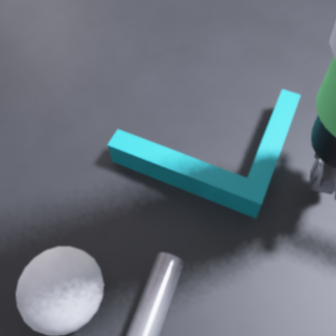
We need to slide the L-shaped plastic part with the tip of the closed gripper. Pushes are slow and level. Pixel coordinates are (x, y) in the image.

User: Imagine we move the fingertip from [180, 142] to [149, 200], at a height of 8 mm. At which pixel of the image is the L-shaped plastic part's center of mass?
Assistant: [224, 159]

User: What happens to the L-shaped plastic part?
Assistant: It slides, and turns counterclockwise by about 30° (seen from above).
